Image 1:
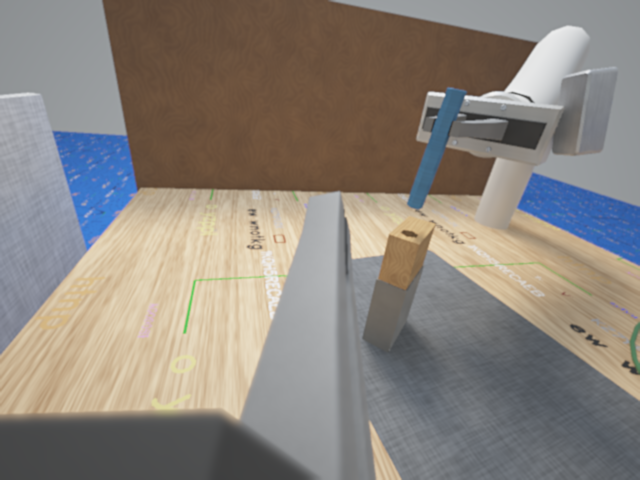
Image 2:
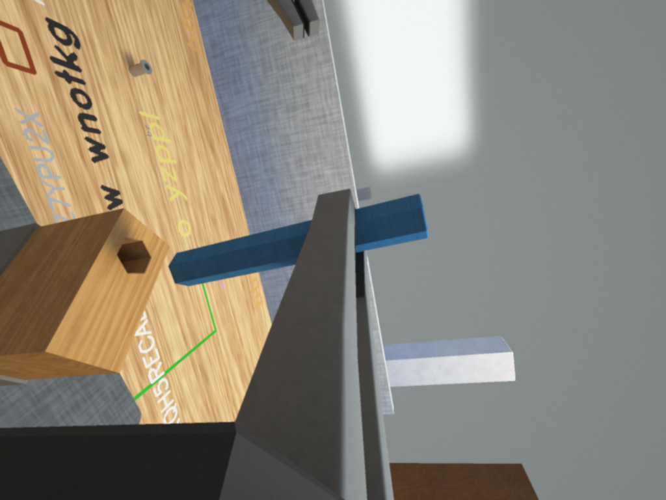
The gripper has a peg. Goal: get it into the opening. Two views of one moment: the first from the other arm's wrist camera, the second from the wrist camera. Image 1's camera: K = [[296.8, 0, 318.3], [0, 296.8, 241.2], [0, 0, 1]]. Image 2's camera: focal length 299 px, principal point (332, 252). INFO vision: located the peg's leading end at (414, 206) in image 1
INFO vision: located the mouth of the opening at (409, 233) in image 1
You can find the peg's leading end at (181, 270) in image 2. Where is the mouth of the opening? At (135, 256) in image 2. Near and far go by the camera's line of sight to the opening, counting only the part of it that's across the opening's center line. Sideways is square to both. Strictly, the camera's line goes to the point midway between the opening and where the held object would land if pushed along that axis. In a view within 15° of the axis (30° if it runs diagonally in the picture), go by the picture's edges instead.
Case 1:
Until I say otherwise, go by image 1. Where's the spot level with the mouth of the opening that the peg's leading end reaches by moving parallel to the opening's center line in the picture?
(408, 229)

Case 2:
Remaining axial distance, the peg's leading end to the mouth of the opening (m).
0.024 m

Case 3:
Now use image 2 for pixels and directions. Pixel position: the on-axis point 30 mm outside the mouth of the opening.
(194, 245)

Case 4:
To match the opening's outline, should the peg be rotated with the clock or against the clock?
against

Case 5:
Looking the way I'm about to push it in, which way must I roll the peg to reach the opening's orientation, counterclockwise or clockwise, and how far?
Counterclockwise, 11°.

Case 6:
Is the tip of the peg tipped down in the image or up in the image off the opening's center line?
Down

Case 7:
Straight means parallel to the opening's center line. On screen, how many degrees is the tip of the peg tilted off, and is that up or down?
3°, down

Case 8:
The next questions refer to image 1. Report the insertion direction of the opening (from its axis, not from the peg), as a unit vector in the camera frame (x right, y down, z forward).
[-0.11, 0.88, 0.46]

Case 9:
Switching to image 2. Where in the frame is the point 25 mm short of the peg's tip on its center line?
(232, 258)

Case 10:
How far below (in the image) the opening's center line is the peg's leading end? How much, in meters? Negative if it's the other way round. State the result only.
0.009

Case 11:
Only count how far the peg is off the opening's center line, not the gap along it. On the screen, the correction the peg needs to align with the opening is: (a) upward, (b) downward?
(a) upward

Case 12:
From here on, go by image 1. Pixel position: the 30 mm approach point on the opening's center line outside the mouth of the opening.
(417, 203)

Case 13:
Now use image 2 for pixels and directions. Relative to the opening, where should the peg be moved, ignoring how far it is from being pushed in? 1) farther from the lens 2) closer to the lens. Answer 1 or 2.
1

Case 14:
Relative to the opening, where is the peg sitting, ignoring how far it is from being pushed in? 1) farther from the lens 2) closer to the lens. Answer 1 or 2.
2

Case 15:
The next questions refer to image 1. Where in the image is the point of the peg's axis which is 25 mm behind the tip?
(423, 181)

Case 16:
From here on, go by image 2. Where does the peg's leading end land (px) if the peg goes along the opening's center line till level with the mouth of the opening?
(135, 277)

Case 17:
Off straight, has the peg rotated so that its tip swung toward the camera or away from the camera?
Away from the camera

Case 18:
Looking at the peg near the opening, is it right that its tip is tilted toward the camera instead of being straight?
No

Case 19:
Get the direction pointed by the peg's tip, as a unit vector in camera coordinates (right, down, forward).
[-0.94, 0.19, 0.28]
